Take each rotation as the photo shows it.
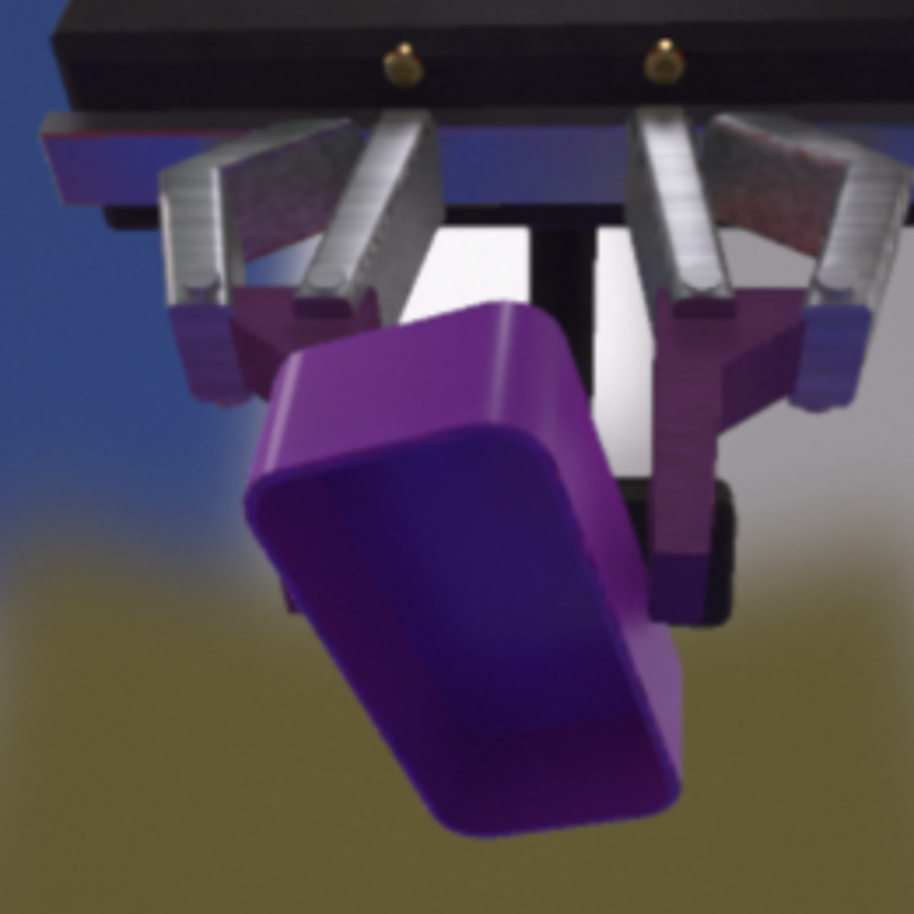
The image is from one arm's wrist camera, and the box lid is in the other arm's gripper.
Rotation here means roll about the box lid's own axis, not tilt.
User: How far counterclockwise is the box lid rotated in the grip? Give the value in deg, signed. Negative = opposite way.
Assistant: +17

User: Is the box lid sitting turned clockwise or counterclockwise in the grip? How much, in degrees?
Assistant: 17° counterclockwise
